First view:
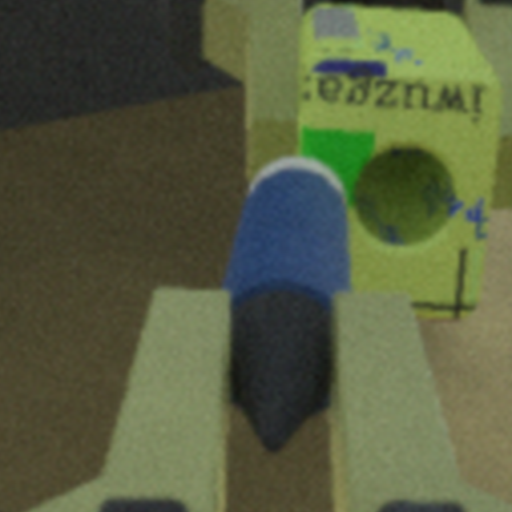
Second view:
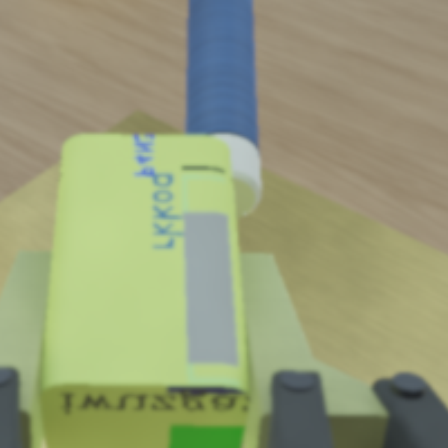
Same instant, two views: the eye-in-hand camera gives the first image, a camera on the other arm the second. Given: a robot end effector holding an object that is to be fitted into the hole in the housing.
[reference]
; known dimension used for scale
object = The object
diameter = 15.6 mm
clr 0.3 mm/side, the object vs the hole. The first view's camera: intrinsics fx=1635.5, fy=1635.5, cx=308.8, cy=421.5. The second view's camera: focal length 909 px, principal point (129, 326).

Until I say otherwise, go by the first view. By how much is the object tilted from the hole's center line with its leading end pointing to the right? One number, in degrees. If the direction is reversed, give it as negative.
0.8
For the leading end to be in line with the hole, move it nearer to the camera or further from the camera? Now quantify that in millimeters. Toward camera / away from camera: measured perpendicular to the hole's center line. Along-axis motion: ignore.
Further, 2.9 mm
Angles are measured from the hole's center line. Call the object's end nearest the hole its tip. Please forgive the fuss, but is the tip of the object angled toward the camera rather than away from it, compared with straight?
No
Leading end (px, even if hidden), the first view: (296, 206)
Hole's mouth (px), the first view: (404, 198)
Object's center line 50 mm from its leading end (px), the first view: (289, 279)
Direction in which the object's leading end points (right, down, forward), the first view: [0.01, -0.31, 0.95]
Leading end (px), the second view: (222, 199)
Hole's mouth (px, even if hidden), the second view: (137, 212)
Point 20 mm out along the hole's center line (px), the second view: (138, 145)
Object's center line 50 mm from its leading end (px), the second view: (220, 37)
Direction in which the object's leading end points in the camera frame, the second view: [-0.05, 0.83, -0.55]
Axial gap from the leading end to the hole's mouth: 4.9 mm
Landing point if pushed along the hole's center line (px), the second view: (223, 216)
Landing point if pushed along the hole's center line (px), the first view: (295, 198)
